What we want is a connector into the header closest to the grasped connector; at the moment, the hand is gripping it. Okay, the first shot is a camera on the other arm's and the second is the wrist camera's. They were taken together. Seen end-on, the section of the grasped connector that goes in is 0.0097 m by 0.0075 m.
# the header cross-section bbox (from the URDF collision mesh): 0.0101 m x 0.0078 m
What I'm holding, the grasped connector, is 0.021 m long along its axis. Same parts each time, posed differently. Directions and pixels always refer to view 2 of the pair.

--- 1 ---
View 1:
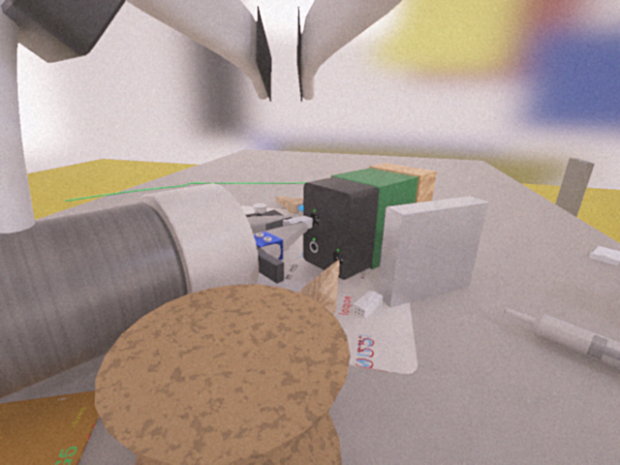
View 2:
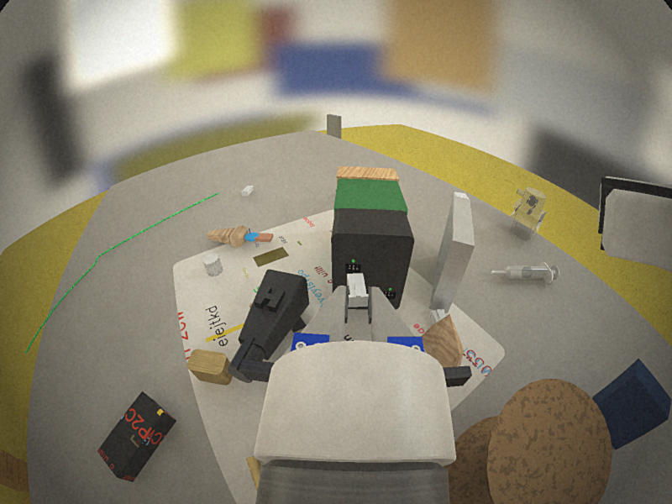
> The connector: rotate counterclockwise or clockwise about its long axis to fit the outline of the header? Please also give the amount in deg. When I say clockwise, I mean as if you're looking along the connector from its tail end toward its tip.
0°
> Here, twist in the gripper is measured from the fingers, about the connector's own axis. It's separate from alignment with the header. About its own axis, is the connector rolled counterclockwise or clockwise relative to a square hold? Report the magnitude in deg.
0°
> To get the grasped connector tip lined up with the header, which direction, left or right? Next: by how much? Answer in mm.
1.4 mm left
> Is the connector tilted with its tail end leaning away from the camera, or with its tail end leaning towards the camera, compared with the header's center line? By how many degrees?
3° towards
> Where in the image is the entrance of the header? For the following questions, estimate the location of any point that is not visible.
(352, 268)
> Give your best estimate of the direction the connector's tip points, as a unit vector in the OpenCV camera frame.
[-0.04, -0.60, 0.80]

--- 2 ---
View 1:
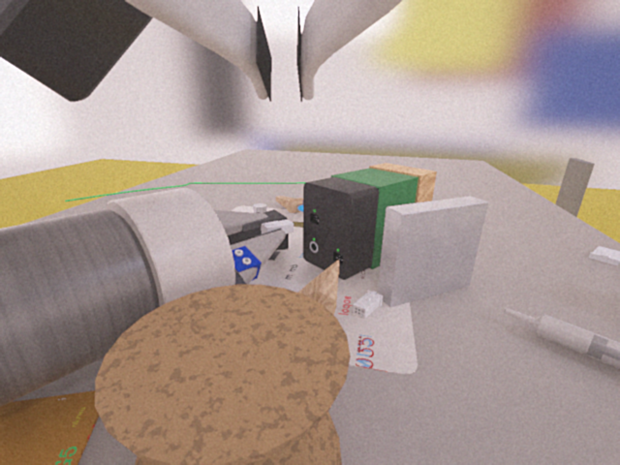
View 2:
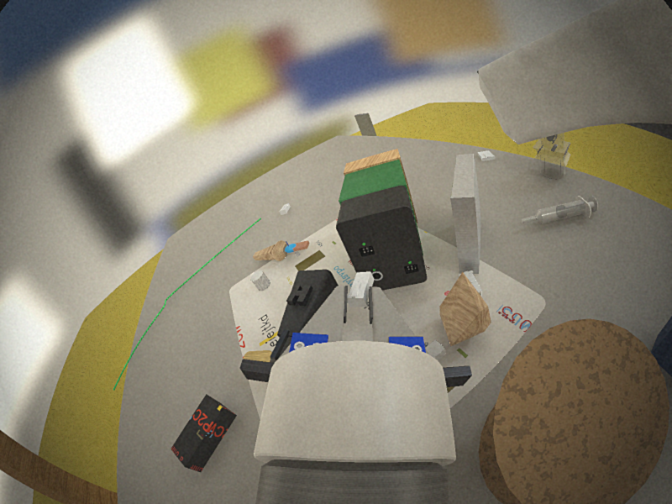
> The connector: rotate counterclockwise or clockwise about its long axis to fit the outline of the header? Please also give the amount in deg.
1° clockwise
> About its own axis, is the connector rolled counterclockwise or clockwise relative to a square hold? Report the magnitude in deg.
23° counterclockwise
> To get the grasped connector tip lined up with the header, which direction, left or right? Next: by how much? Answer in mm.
0.0 mm
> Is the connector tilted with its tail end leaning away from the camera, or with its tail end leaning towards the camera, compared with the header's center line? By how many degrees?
4° away
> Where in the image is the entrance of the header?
(366, 251)
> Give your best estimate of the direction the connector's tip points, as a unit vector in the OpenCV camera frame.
[0.31, -0.68, 0.66]
